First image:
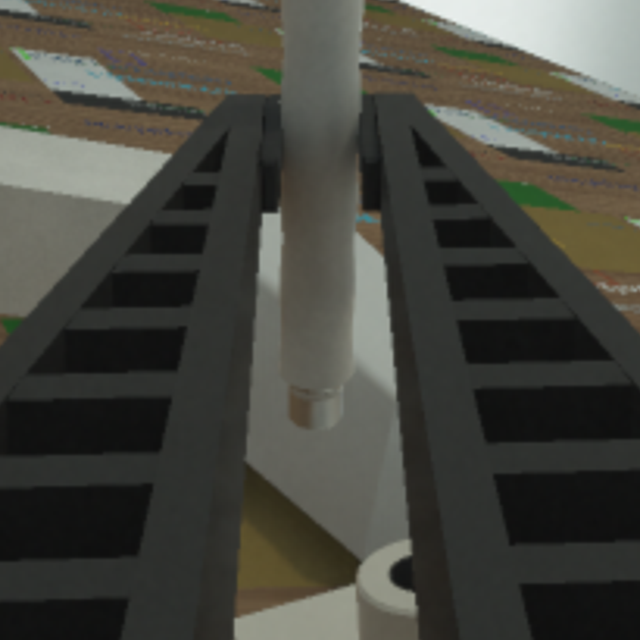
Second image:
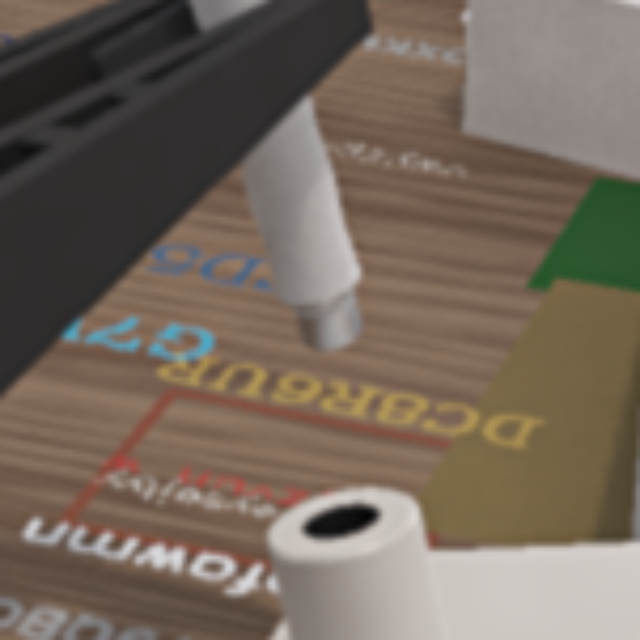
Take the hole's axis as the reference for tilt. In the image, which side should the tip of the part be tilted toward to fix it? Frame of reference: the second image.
Left

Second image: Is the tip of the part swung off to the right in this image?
Yes.

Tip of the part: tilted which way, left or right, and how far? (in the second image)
2.1° to the right

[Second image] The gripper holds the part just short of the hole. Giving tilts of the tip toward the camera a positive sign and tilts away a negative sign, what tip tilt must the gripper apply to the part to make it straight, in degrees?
+7.6°

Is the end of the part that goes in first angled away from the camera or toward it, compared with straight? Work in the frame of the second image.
away

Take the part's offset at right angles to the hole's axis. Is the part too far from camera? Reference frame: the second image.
Yes

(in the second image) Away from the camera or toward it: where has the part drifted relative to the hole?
Away from it

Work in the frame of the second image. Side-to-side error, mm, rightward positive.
3.1 mm

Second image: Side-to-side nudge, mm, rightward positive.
-3.1 mm

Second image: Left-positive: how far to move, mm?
3.1 mm
